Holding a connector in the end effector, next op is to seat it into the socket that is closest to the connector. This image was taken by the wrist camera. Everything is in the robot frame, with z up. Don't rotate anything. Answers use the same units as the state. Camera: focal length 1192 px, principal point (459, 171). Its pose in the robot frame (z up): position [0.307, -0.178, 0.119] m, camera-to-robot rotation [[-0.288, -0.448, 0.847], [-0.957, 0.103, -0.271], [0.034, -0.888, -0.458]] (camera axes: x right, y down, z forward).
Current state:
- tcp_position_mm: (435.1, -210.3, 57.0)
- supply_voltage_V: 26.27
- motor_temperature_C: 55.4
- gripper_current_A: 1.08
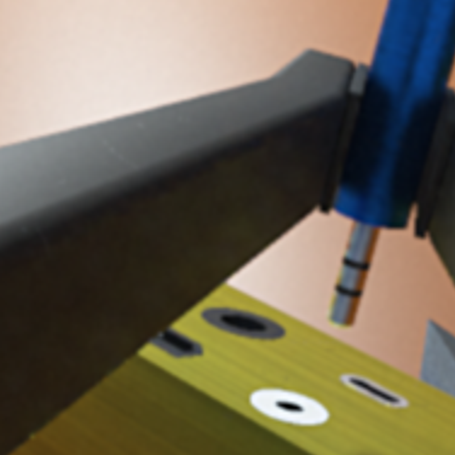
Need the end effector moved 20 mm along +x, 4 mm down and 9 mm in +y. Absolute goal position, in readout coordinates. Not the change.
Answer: (455.1, -201.3, 53.0)
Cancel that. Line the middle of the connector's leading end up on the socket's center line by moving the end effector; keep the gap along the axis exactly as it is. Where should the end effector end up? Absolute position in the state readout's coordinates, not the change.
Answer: (435.0, -207.1, 58.2)
